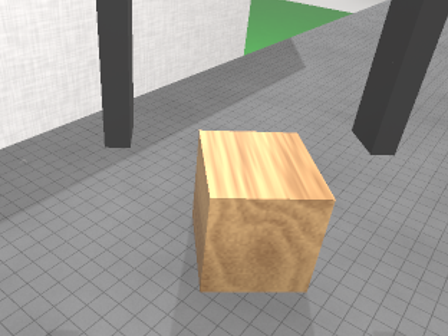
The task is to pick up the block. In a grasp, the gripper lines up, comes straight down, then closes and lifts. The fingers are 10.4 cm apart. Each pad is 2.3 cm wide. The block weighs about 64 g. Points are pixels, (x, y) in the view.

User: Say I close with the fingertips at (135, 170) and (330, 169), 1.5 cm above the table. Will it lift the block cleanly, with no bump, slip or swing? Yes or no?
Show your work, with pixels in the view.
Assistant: Way in: clear.
Between the pads: nothing. They close 0.6 cm to the side of it.
Answer: No
